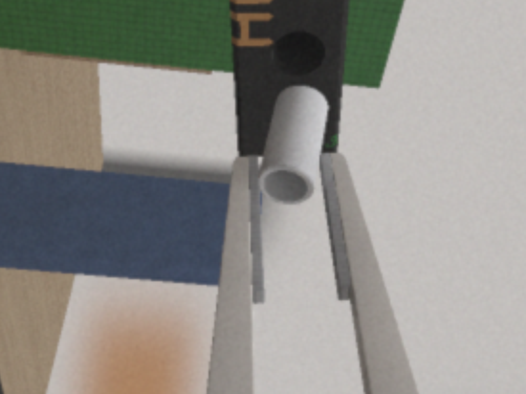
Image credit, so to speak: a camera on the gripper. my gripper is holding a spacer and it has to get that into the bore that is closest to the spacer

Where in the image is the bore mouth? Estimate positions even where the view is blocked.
(298,54)
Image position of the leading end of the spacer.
(301,106)
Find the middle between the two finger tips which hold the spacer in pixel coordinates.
(288,161)
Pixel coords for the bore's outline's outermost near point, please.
(295,31)
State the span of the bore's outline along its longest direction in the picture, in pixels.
54 px
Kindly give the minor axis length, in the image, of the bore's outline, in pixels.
44 px
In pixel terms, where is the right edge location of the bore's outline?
(325,50)
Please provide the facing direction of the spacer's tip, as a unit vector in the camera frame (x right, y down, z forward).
[0.16, -0.72, 0.68]
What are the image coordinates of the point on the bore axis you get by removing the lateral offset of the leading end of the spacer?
(301,84)
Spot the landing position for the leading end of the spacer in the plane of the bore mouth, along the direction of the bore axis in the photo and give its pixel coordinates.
(298,75)
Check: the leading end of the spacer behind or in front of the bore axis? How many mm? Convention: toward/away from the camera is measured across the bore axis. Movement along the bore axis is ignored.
Behind, 6.1 mm
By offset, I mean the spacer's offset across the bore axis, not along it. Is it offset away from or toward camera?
Away
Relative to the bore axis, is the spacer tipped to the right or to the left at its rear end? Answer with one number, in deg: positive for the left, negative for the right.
+12
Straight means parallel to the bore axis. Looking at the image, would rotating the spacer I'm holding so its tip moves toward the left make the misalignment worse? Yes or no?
No
